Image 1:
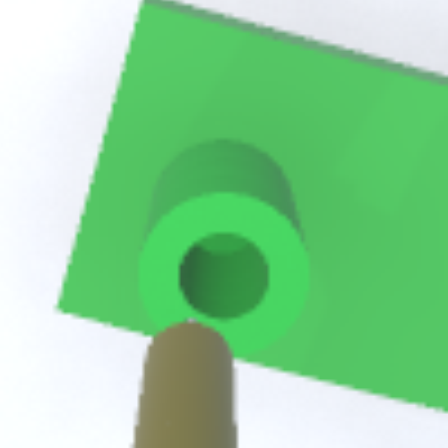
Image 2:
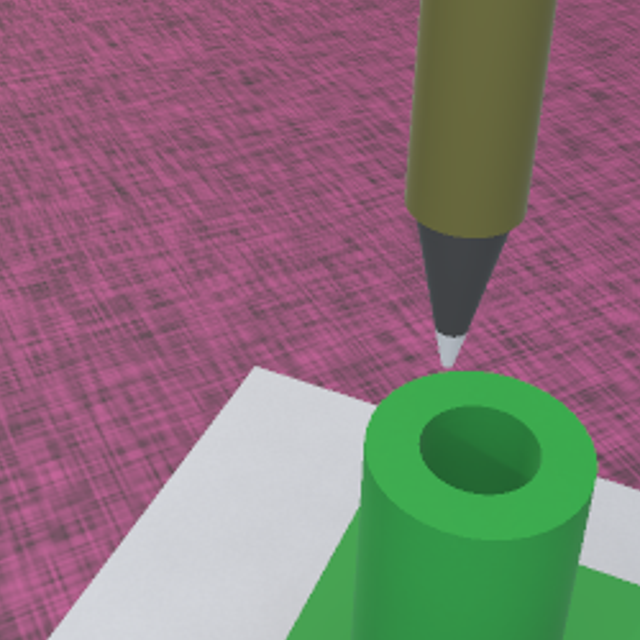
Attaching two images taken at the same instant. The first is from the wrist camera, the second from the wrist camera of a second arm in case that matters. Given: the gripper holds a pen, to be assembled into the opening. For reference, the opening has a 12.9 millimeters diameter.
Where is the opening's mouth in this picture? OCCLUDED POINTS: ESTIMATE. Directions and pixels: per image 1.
(224,276)
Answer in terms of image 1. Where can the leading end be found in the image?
(191,321)
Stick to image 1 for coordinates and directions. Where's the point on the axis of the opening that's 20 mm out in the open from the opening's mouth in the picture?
(224,314)
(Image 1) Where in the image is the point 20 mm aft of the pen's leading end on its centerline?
(189,367)
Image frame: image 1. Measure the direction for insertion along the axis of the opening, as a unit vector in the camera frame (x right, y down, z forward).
[0.00, 0.00, 1.00]
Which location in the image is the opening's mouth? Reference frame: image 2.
(480,448)
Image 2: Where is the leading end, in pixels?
(447,363)
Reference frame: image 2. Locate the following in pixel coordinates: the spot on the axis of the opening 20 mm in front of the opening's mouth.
(501,296)
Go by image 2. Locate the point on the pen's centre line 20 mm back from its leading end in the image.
(466,191)
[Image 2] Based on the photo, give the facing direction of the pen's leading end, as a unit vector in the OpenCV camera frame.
[-0.05, 0.86, 0.51]
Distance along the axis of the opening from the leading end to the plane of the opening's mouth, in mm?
13 mm
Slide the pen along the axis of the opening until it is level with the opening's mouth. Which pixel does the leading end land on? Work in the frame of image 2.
(436,463)
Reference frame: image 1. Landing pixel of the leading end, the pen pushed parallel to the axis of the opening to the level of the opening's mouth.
(192,296)
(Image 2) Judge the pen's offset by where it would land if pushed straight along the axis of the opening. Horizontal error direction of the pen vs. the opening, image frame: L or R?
L
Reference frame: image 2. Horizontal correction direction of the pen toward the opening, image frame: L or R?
R
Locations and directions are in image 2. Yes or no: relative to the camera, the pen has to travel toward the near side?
No
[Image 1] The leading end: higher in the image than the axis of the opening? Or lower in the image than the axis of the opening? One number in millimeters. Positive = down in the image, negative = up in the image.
3
